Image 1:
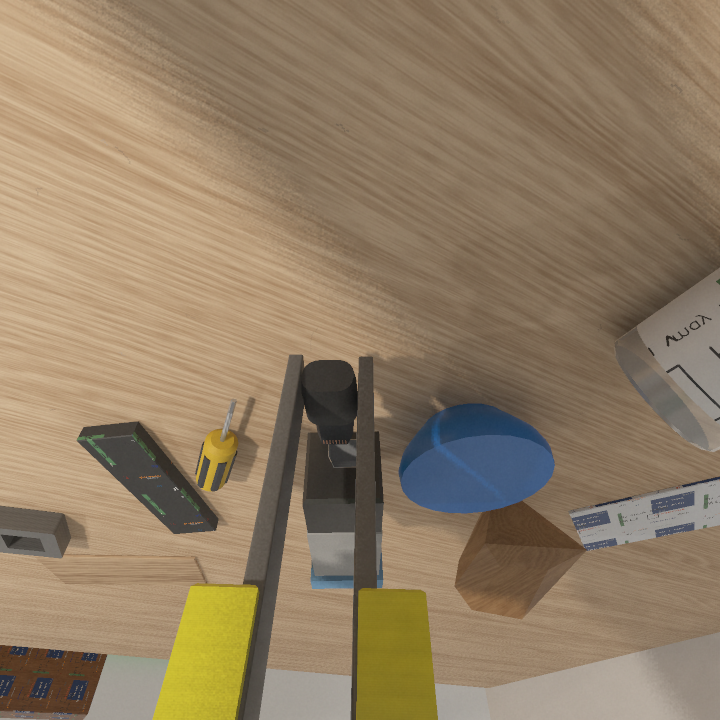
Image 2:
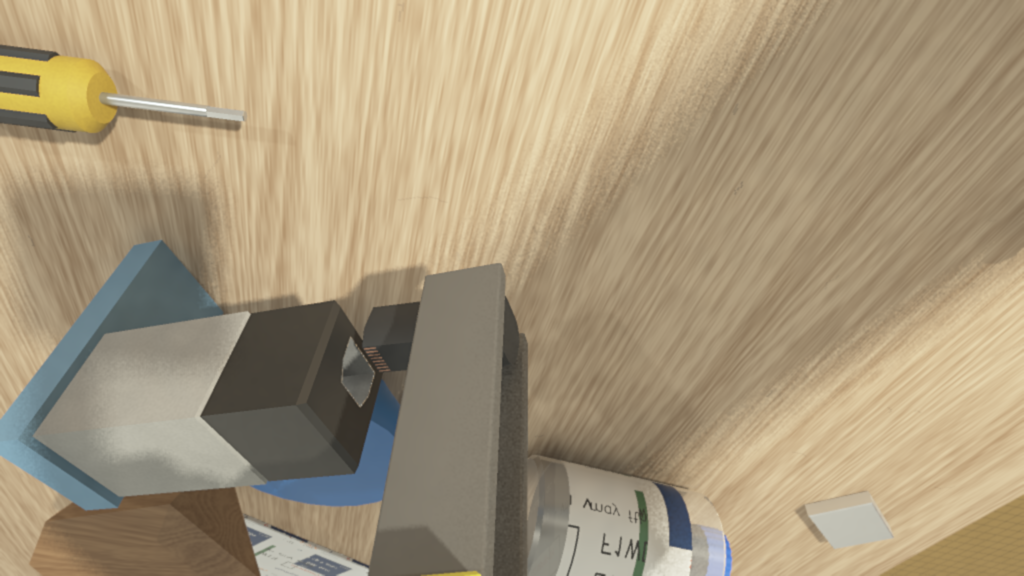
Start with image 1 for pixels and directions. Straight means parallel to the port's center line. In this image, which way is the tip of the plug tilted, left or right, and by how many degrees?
Right, 2 degrees
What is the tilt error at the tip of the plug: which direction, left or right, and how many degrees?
Right, 2°
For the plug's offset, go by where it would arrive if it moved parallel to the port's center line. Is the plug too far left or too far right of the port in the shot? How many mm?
Left, 4.6 mm
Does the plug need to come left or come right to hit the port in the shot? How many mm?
Right, 4.6 mm
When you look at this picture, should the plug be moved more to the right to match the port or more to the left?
right
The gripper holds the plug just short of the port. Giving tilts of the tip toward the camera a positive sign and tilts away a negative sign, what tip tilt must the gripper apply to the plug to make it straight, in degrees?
+4°
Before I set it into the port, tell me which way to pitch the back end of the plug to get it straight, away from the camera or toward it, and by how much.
Away from the camera by 4°
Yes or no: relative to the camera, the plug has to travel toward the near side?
Yes
